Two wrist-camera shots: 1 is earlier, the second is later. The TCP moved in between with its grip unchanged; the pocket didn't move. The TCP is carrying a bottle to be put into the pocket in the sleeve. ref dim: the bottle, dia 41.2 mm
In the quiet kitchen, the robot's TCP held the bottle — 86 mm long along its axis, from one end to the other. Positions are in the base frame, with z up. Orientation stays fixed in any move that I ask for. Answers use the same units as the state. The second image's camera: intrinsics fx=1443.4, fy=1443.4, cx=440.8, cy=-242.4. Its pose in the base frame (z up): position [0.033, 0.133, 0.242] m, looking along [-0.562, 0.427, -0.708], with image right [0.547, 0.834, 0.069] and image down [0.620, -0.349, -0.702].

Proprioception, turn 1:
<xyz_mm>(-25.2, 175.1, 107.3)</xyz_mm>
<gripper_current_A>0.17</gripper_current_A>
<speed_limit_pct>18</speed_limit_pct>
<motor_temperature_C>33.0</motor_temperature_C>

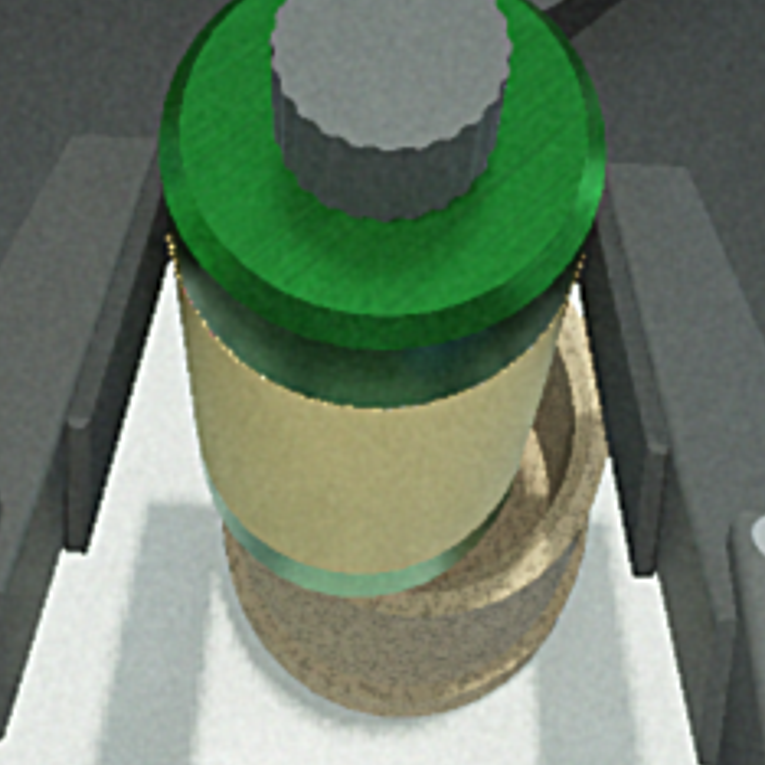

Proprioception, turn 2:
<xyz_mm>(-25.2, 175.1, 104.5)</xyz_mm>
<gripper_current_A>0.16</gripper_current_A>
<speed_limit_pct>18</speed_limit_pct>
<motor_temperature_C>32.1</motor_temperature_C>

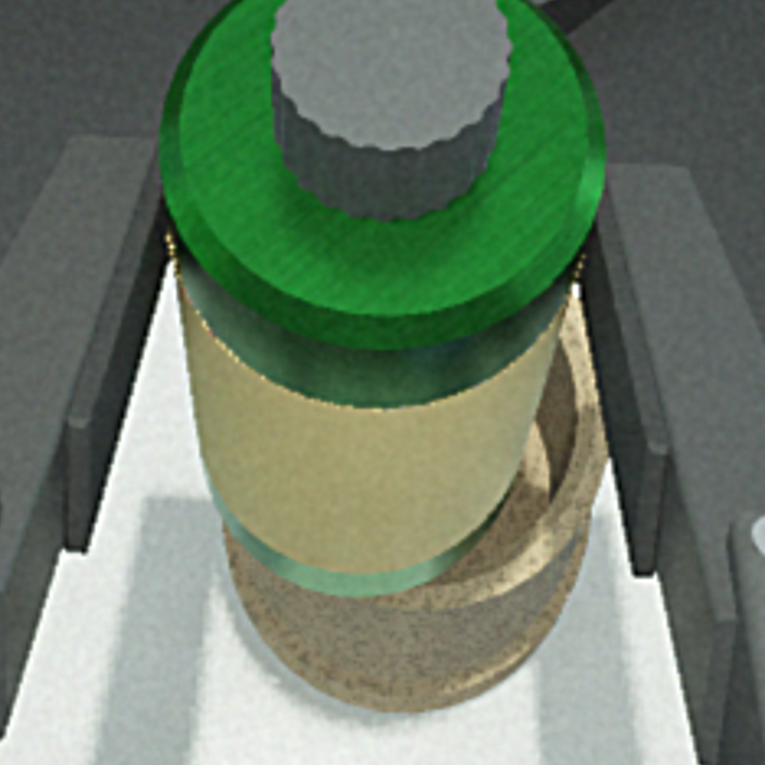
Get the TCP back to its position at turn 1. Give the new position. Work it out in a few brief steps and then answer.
Now at (-25.2, 175.1, 104.5)
Move by (0.0, 0.0, 2.8)
x: -25.2 + 0.0 = -25.2
y: 175.1 + 0.0 = 175.1
z: 104.5 + 2.8 = 107.3
Final answer: (-25.2, 175.1, 107.3)

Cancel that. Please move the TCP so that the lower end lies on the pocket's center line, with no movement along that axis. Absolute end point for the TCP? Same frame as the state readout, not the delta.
(-25.8, 185.0, 104.5)

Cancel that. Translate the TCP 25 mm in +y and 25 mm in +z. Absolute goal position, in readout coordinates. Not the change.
(-25.2, 200.1, 129.5)
